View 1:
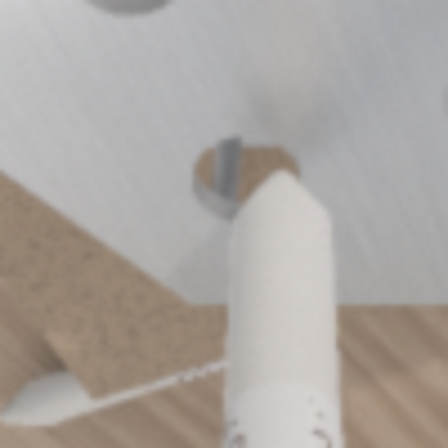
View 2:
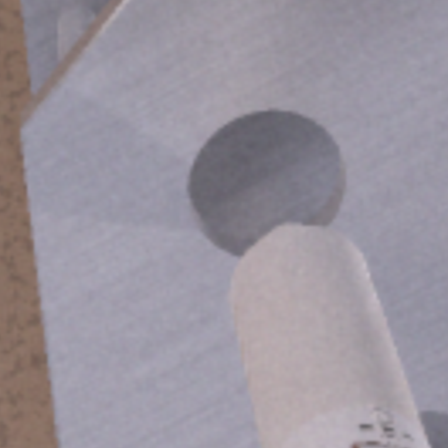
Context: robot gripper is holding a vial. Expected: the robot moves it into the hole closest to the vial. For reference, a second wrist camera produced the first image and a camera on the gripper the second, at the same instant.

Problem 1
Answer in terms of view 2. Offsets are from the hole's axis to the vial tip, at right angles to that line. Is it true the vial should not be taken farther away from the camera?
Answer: Yes
